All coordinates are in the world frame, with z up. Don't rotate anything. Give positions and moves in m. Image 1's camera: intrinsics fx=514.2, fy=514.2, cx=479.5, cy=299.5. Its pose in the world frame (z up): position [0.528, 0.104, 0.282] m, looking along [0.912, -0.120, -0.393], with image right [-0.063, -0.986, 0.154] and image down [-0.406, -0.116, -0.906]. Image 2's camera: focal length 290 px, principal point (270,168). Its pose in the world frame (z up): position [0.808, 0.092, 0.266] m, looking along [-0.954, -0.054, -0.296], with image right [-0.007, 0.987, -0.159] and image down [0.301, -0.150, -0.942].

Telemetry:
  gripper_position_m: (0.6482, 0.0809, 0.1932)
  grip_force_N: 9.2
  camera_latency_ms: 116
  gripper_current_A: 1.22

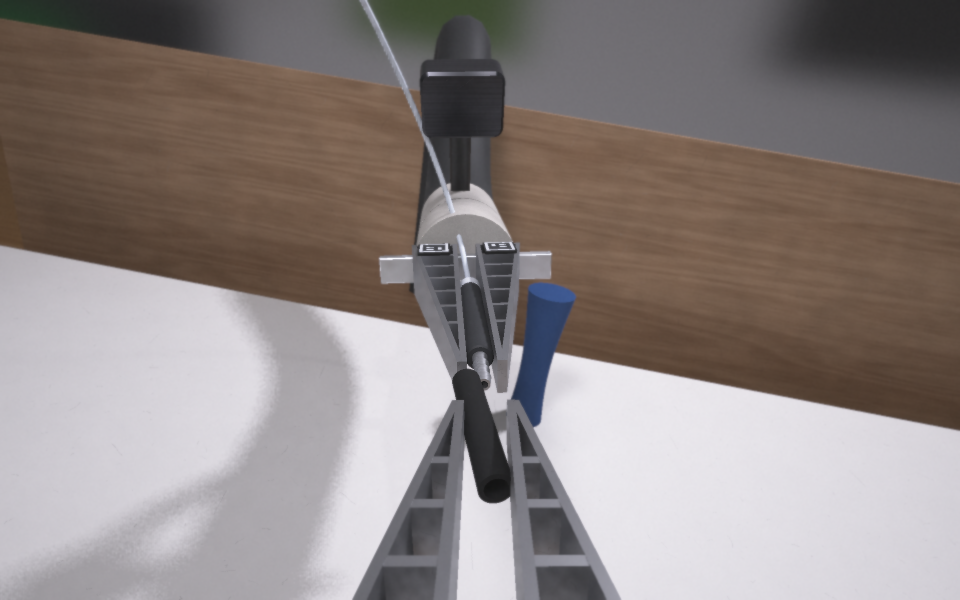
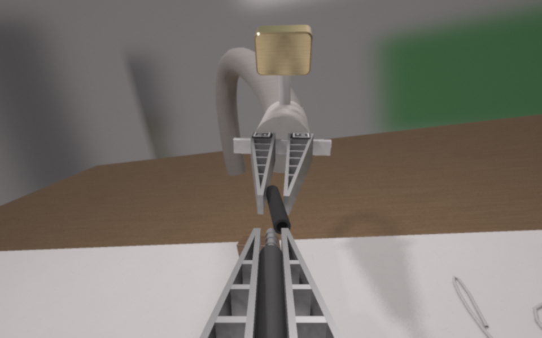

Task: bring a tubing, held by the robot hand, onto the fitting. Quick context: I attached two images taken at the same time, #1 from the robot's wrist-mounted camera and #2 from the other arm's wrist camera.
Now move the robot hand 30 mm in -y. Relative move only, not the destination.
(0.0000, -0.0300, 0.0000)
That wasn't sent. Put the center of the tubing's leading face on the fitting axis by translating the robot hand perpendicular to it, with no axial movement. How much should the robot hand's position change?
(-0.0001, -0.0063, -0.0015)
